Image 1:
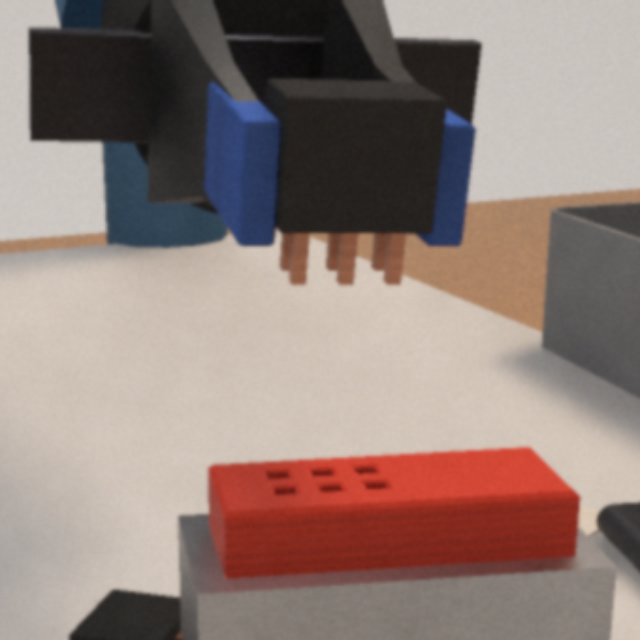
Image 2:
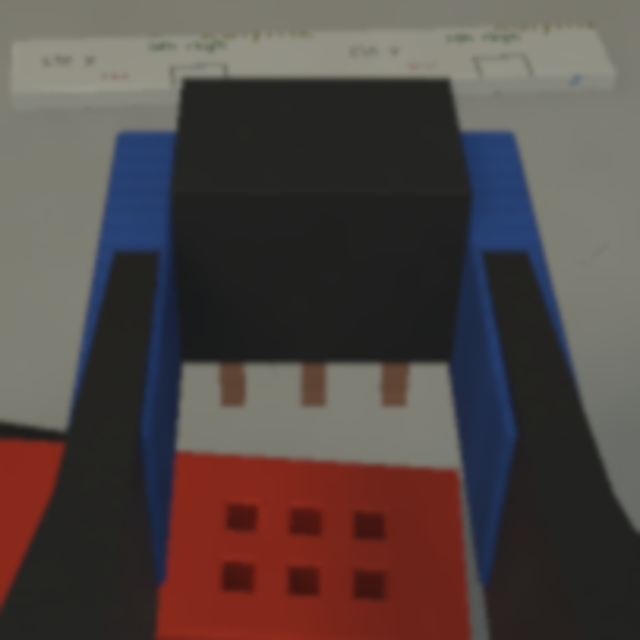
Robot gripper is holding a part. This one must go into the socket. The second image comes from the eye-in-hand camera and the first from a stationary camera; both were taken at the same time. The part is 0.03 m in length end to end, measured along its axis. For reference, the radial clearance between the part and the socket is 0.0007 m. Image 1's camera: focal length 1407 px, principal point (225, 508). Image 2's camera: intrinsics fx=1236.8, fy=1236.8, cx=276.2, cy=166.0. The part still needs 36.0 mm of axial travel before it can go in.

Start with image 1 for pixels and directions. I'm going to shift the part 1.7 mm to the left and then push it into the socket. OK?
No. Tilt the part's top 4 degrees to the left and 4 degrees further from the camera, pivoting on its bottom. Roll it 2 degrees clockwise, as seen from its top. Then make that move, and slide it straight in.
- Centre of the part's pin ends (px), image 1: (339, 275)
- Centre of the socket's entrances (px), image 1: (326, 479)
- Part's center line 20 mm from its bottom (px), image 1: (349, 155)
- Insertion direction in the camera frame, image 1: [0.02, 0.93, 0.36]
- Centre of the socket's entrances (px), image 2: (305, 548)
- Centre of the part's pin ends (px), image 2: (312, 367)
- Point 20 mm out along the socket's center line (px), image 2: (317, 456)
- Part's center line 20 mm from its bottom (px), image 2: (316, 219)
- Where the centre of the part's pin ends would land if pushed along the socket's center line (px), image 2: (291, 547)
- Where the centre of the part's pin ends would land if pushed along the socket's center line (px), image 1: (336, 478)

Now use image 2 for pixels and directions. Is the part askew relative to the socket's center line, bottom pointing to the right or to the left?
Right

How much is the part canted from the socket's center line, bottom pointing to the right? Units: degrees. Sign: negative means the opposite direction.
3
